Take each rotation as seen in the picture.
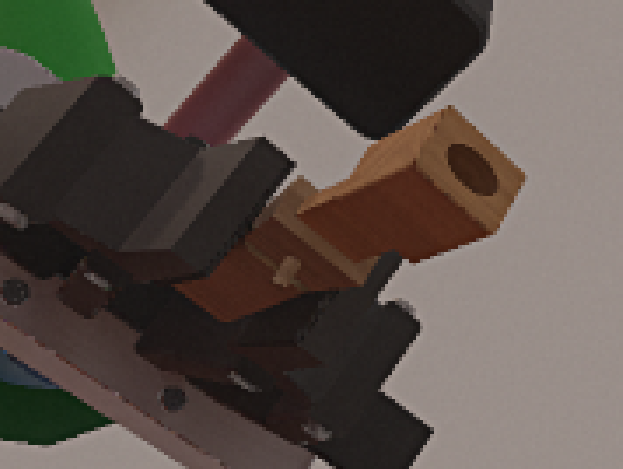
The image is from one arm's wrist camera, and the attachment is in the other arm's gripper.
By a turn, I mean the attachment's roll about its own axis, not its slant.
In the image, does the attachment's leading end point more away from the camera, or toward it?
toward
